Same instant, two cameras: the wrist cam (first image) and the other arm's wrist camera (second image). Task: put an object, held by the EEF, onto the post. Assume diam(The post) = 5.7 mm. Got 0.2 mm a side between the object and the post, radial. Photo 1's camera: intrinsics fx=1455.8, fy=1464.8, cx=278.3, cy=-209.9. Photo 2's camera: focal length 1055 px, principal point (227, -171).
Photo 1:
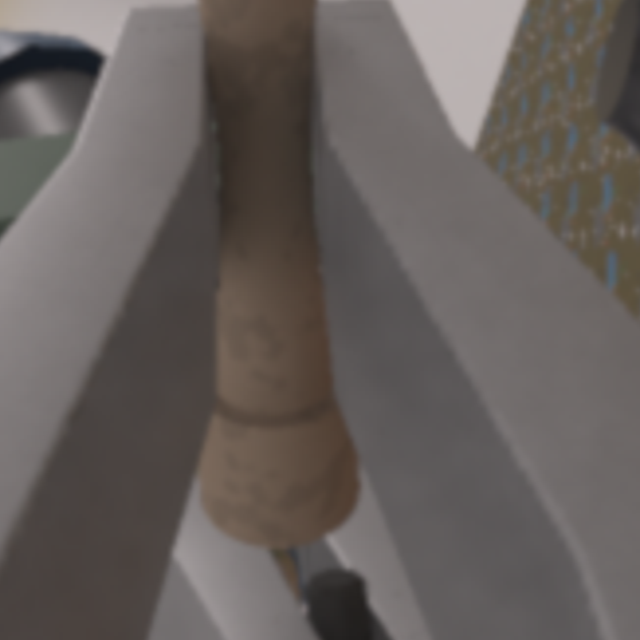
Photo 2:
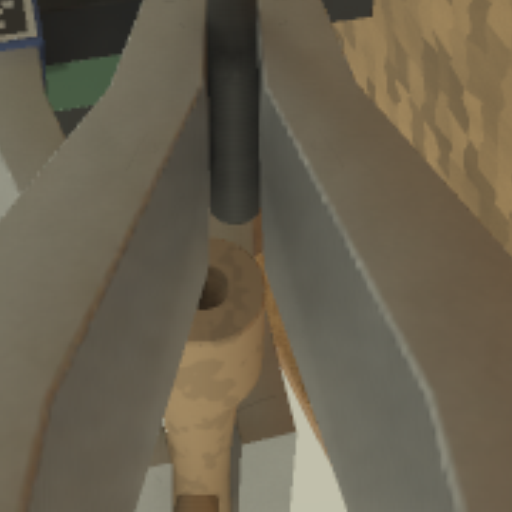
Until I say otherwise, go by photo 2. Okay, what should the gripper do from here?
Swing the object's back end 23° to the near side, pivoting on its leading end. Shift the object 3.9 mm right and 1.1 mm to the far side. Then push it straight on.
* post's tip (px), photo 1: (334, 577)
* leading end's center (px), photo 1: (280, 491)
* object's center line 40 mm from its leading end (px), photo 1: (261, 83)
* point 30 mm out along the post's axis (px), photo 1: (296, 232)
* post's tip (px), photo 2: (235, 216)
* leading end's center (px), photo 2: (202, 286)
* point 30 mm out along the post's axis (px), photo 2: (239, 466)
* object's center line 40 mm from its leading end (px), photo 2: (198, 494)
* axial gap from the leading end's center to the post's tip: 7.7 mm
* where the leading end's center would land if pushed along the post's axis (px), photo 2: (201, 221)
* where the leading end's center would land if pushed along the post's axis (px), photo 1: (289, 582)
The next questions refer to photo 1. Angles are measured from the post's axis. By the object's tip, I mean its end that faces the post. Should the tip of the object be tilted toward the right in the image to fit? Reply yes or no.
yes
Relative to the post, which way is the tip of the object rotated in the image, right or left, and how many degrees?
Left, 3 degrees
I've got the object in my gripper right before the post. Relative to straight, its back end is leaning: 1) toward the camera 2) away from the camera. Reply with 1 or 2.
1
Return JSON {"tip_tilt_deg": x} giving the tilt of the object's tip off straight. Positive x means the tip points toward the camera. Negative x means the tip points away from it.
{"tip_tilt_deg": -23}
